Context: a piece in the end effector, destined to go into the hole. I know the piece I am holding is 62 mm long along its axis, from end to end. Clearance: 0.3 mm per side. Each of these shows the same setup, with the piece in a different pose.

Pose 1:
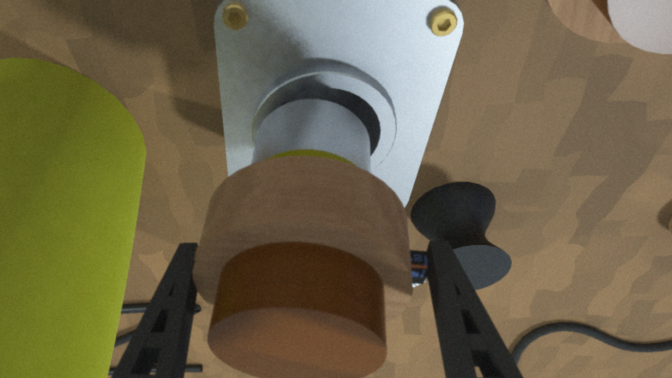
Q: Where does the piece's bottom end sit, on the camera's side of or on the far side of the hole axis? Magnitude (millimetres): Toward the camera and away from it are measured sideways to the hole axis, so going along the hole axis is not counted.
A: Camera's side, 1 mm
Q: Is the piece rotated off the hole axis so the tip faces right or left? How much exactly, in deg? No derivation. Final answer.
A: Right, 4°
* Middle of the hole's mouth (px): (323,136)

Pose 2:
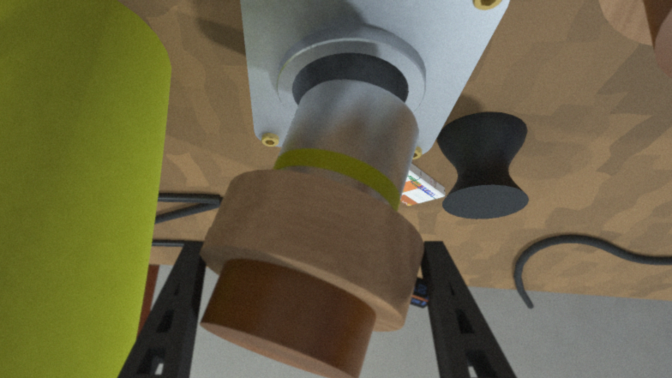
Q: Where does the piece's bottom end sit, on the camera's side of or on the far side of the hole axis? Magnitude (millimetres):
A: Camera's side, 6 mm
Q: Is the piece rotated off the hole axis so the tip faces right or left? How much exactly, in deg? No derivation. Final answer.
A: Right, 13°
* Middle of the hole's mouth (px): (349,93)

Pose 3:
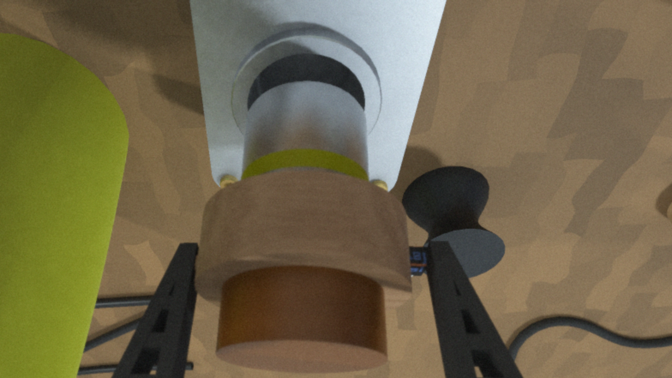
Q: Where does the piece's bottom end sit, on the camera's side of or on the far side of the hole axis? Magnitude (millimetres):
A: 0 mm
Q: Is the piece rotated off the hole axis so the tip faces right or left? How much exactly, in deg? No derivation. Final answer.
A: Right, 1°
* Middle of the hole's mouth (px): (305,108)
